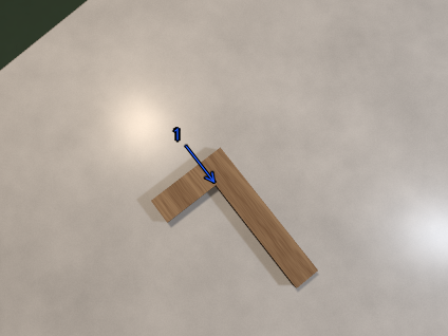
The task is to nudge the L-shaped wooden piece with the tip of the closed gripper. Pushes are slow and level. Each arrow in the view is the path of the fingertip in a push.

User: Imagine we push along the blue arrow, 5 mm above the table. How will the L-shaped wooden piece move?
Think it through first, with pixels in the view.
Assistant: The push goes from [186, 145] to [213, 181].
In the view, it goes mostly down.
The center of mass is at [235, 209].
The push's line passes through the center of mass.
Pushing down, through the center of mass, slides it with almost no turn.
Answer: It slides along with almost no turn.
